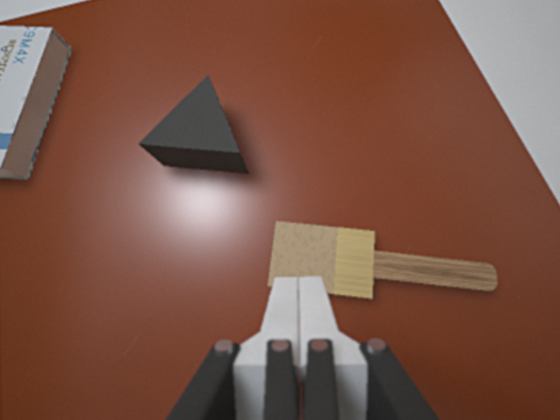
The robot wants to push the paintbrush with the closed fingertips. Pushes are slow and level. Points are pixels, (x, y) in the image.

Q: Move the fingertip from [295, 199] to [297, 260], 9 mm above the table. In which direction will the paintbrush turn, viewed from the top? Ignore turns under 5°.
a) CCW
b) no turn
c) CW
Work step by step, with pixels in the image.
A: In the image, it goes mostly down.
The center of mass is at [361, 263].
The push's line passes left of the center of mass.
Pushing down, left of the center of mass, turns it counterclockwise.
Answer: a
